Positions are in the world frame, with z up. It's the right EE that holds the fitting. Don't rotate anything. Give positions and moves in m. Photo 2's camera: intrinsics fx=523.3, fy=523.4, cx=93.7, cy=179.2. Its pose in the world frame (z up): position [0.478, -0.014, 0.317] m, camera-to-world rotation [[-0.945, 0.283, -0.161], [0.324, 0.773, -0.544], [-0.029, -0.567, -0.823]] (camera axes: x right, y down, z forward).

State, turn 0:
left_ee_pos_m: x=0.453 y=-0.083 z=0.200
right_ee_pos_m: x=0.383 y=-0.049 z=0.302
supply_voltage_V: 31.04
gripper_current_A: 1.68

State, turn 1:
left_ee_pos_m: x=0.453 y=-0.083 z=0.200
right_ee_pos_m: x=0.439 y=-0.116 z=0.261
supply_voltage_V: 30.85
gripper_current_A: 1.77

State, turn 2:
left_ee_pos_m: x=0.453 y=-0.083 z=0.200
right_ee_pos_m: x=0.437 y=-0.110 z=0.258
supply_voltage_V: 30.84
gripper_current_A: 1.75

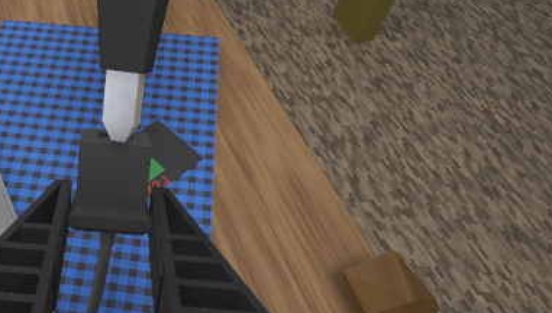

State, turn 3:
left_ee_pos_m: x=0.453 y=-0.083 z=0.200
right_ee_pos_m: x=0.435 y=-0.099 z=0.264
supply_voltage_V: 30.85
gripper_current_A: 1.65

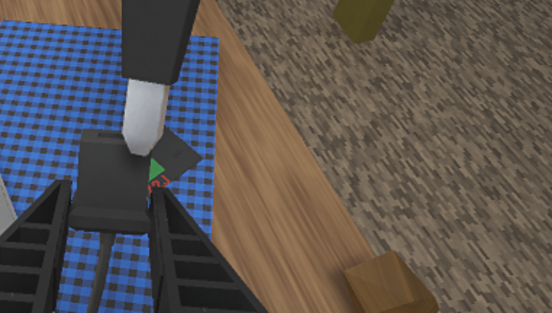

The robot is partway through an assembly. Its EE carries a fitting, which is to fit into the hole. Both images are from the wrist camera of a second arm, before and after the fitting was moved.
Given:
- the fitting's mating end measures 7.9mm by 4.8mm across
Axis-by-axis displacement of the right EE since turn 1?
x=-0.004 y=0.017 z=0.003
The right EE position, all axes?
x=0.435 y=-0.099 z=0.264
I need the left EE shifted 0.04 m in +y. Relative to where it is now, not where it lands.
x=0.000 y=0.040 z=0.000
